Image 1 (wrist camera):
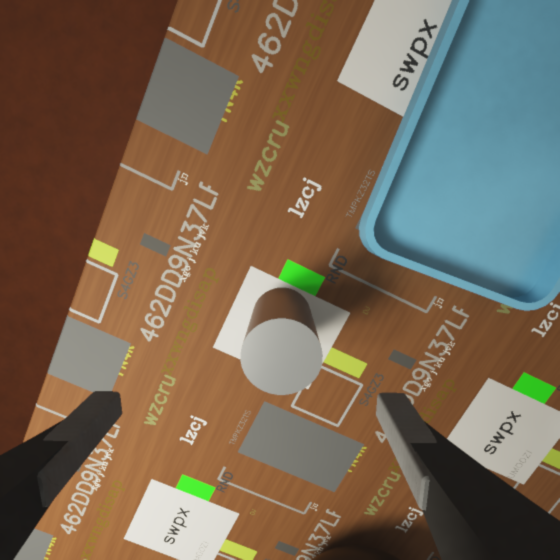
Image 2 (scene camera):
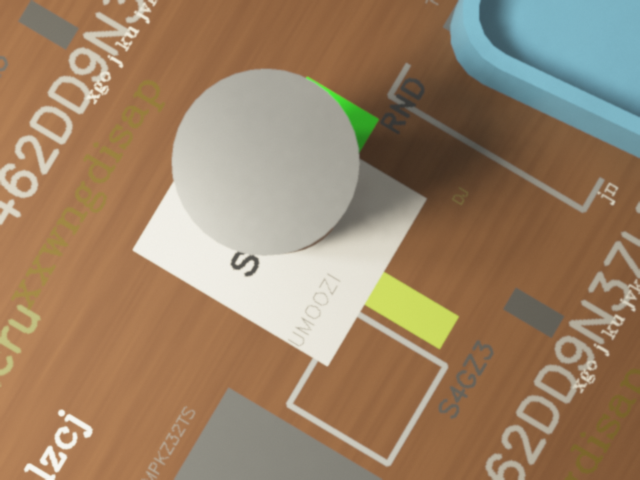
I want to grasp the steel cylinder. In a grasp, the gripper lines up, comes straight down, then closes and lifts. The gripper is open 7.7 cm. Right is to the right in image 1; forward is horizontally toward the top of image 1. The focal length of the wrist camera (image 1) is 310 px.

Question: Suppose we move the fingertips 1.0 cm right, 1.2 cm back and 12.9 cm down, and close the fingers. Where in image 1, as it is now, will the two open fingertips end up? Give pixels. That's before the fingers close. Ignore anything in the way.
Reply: [228, 310] and [335, 310]

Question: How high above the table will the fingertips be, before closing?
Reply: 5.6 cm

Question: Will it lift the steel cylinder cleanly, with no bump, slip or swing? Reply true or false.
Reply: false
